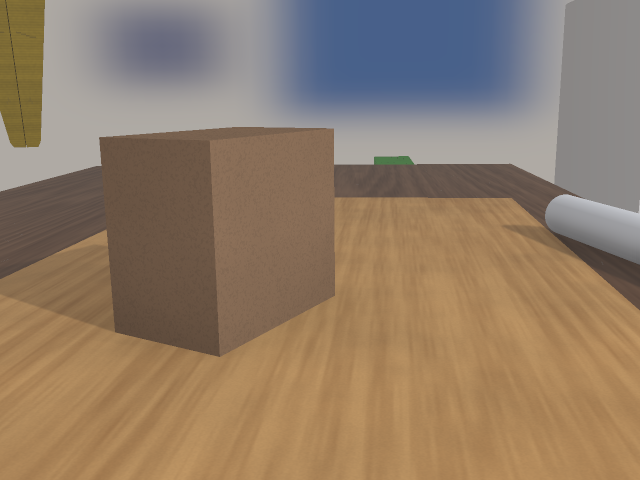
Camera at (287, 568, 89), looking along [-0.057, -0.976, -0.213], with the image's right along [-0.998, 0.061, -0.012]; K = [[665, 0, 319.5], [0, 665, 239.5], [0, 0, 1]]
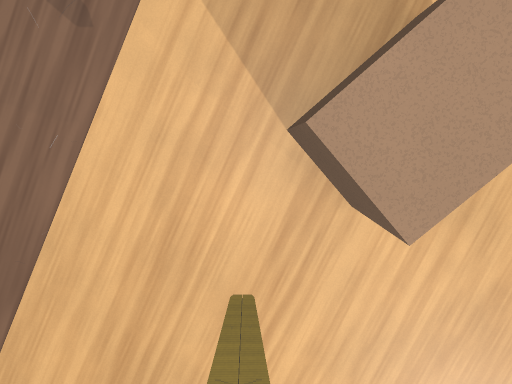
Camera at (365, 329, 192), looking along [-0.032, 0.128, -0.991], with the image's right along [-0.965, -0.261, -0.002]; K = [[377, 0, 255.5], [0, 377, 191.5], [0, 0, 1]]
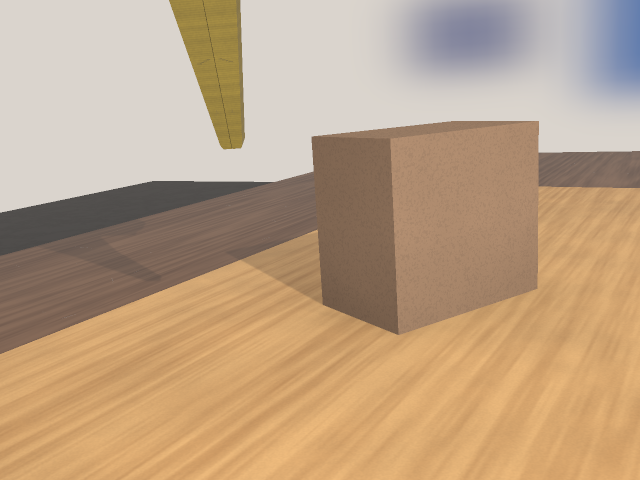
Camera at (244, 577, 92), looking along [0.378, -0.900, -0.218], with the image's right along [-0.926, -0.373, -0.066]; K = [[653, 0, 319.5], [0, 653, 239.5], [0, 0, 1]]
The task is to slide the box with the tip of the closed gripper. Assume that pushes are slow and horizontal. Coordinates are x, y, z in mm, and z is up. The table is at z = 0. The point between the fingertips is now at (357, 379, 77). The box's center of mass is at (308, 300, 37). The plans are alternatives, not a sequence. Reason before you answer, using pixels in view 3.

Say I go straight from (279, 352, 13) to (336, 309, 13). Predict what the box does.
Center of mass: (428, 215)
Path: (478, 312) to (364, 272)
Looking along the push, its line passes 24 mm left of the center of mass.
Pushing on the left turns it clockwise.
Answer: It slides, and turns clockwise by about 40° (seen from above).

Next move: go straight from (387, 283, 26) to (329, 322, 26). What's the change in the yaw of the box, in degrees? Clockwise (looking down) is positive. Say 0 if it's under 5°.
Center of mass: (428, 215)
Path: (283, 229) to (369, 251)
Looking along the push, its line passes 30 mm right of the center of mass.
Pushing on the right turns it counterclockwise.
Answer: -39

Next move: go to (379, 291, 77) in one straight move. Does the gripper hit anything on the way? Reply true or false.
Path of the gripper's tip: (233, 146) to (283, 129)
Height above the table: 77 mm to 77 mm
Nothing is in the way.
Answer: false

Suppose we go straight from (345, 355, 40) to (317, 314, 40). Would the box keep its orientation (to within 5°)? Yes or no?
Center of mass: (428, 215)
Path: (300, 234) to (399, 214)
Looking along the push, its line passes 1 mm right of the center of mass.
That leaves almost no lever to turn it.
Answer: Yes

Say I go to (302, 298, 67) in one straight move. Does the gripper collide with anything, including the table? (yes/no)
Path of the gripper's tip: (233, 146) to (442, 146)
Height above the table: 77 mm to 67 mm
After 48 mm, a finger hits the box at (355, 138).
Answer: yes
